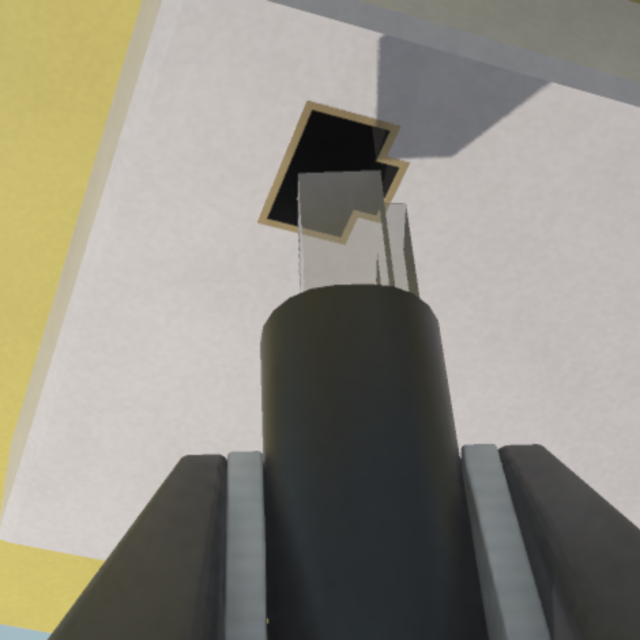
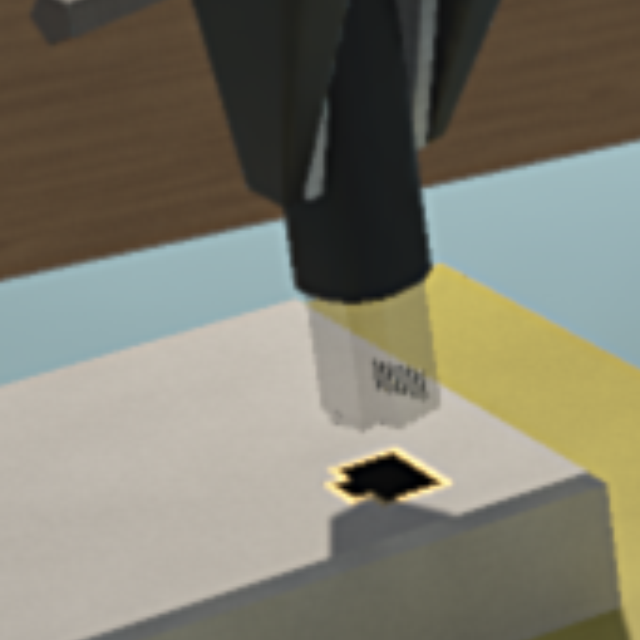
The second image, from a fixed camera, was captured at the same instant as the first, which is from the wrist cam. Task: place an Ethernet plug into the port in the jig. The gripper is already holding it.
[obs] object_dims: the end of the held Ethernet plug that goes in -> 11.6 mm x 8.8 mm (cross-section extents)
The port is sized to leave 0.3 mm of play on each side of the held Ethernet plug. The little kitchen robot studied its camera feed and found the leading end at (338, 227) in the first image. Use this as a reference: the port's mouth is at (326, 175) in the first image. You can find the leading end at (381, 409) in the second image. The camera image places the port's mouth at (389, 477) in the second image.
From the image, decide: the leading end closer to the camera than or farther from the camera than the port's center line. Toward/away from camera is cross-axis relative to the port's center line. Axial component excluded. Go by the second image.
Closer
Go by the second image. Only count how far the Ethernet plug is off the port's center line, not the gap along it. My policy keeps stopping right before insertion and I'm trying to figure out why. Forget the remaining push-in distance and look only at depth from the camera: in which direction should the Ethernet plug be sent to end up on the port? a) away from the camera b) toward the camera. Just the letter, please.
a
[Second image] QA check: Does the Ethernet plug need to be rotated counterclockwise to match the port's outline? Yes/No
No
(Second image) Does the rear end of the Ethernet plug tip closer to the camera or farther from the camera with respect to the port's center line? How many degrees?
0.1° closer
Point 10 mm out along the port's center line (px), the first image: (332, 247)
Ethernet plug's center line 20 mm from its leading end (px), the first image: (353, 396)
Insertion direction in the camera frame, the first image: [-0.01, -0.71, 0.70]
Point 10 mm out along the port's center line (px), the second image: (378, 392)
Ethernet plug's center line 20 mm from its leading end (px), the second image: (357, 237)
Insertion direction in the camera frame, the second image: [0.09, 0.94, 0.32]
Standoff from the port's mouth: 8.3 mm
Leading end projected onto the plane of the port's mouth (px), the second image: (391, 480)
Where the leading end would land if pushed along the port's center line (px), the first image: (333, 168)
